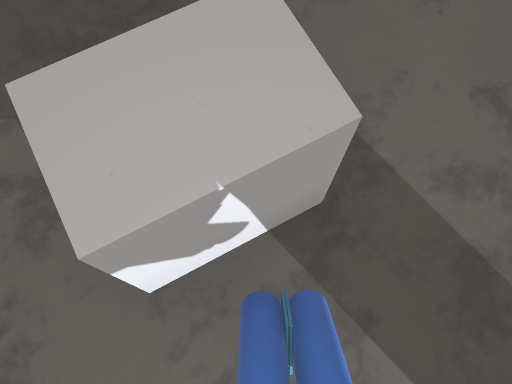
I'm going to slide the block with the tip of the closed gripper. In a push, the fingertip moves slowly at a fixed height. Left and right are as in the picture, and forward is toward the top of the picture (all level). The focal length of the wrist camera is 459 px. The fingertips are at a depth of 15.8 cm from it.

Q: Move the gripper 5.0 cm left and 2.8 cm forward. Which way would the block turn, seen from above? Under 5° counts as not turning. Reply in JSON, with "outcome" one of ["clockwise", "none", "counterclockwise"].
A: {"outcome": "clockwise"}

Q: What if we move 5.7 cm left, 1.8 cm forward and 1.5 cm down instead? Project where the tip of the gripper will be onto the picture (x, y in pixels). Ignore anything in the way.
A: [133, 267]

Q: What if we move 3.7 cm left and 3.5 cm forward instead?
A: [181, 213]

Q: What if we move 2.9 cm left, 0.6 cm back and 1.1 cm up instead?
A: [196, 329]

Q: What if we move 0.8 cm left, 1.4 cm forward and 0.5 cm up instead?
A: [259, 268]
